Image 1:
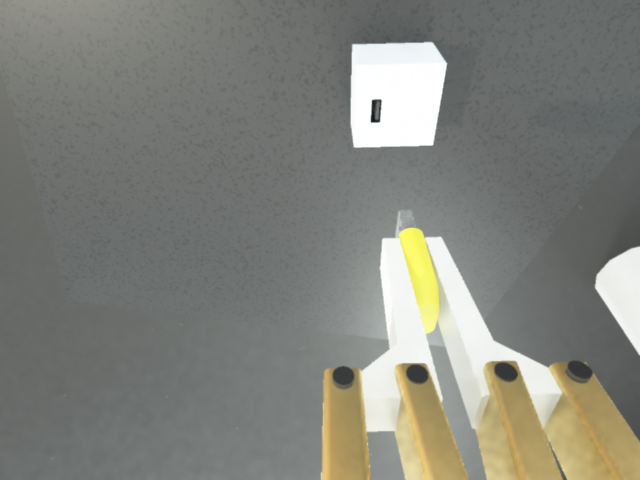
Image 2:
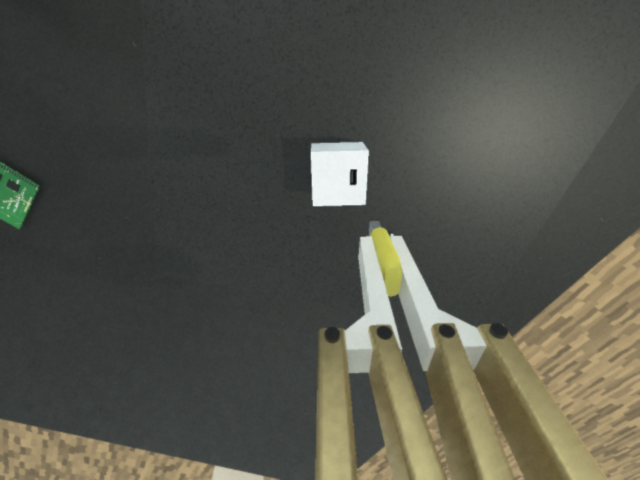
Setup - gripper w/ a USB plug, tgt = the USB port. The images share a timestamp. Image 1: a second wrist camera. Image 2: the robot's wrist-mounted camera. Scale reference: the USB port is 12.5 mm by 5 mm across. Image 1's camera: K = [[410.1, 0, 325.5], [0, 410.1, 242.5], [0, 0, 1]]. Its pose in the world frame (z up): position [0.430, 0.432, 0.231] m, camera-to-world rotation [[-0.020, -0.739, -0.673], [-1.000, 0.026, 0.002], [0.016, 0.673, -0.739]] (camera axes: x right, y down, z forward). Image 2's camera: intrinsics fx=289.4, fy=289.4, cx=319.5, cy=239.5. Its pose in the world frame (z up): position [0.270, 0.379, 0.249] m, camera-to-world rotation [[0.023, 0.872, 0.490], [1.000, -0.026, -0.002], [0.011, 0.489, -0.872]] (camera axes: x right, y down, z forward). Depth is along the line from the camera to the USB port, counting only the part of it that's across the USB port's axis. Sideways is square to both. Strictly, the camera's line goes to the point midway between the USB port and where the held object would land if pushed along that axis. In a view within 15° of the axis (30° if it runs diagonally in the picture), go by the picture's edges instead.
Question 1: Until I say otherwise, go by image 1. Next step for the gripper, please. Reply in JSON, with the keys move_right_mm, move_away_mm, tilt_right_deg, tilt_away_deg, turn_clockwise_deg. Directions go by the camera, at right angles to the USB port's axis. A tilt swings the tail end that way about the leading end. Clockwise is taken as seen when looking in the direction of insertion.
{"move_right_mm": 0.0, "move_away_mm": 0.1, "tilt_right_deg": 0, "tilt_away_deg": 0, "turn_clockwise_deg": 0}

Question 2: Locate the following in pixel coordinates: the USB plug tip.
(403, 223)

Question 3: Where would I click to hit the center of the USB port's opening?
(376, 111)

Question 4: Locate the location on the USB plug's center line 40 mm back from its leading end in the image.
(424, 315)

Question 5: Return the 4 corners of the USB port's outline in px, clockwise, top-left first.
(371, 99), (381, 99), (380, 122), (370, 122)

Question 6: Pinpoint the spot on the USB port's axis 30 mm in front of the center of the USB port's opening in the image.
(383, 139)

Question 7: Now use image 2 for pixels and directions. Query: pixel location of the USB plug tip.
(373, 231)

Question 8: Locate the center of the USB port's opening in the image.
(353, 177)

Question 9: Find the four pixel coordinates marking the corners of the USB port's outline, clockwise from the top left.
(350, 169), (356, 169), (356, 185), (349, 185)

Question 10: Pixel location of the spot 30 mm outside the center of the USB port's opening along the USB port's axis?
(358, 190)

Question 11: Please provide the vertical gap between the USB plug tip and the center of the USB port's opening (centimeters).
9.0 cm

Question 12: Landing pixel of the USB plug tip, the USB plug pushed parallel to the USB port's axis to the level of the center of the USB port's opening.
(353, 177)

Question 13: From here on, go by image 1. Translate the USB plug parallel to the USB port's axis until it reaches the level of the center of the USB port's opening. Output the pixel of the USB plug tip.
(375, 111)

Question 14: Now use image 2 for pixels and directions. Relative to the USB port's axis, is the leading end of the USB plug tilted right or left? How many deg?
0°
